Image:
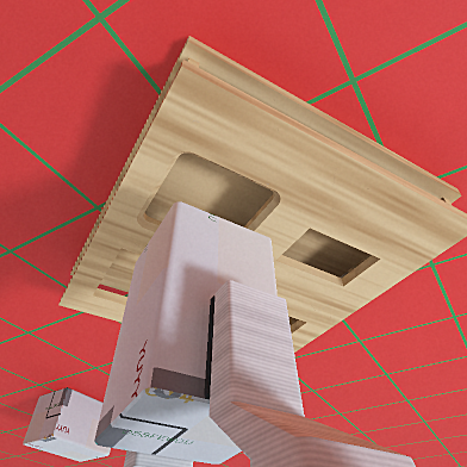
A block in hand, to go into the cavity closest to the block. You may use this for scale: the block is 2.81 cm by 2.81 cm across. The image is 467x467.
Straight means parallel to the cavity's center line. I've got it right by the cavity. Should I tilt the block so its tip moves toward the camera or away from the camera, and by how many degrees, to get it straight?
Tip toward the camera, 2°
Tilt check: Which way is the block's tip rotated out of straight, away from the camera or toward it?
The tip is rotated 2° away from the camera.
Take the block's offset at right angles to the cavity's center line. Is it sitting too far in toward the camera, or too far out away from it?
Too far out away from it
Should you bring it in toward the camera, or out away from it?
In toward the camera
